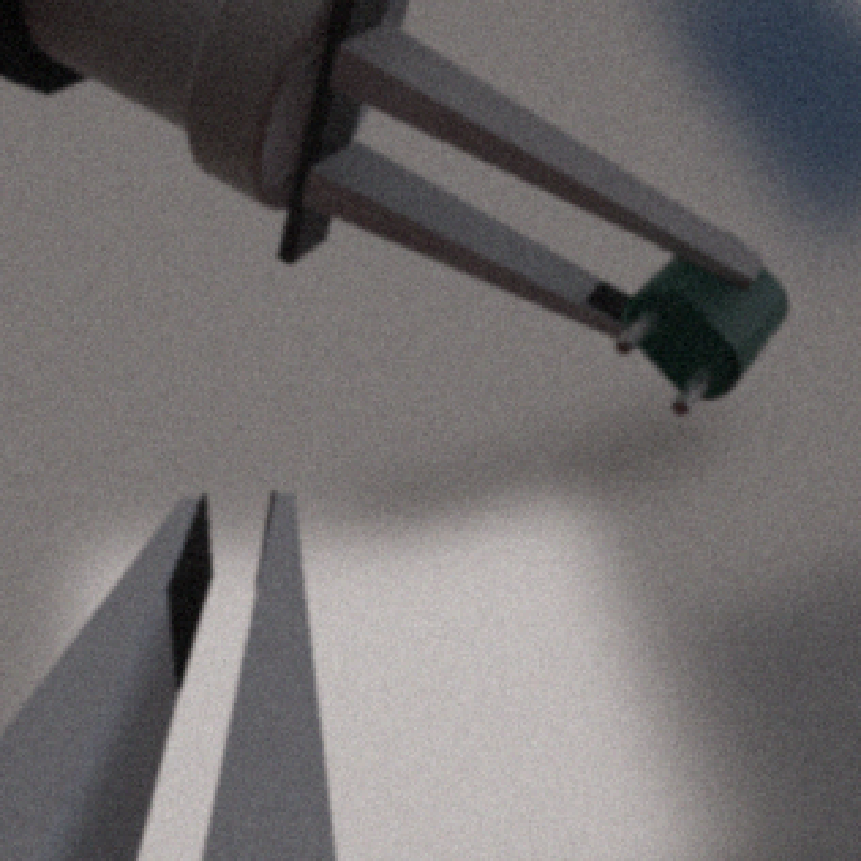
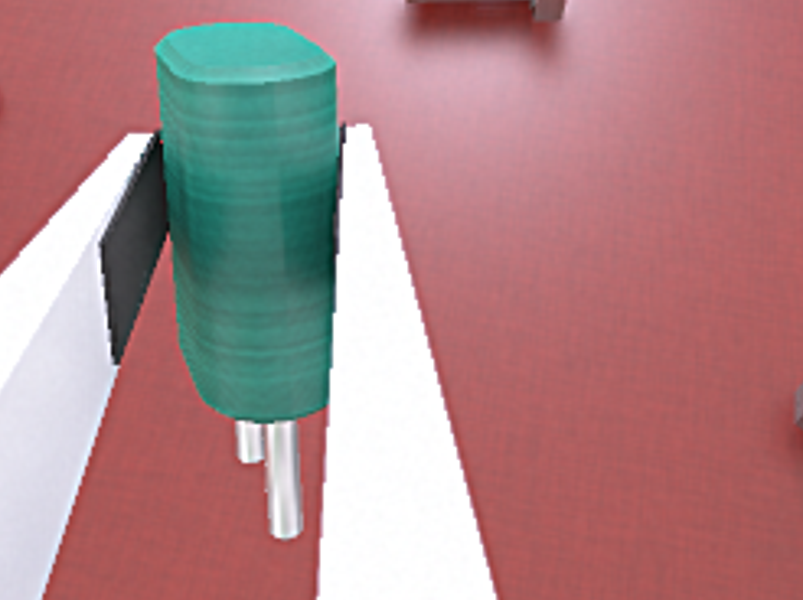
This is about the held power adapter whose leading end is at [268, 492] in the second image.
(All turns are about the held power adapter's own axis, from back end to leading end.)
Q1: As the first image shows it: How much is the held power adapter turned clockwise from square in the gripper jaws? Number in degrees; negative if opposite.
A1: 18.4

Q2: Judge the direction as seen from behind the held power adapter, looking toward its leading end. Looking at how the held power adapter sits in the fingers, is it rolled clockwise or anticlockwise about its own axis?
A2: Anticlockwise

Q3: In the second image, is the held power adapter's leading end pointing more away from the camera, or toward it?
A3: Away
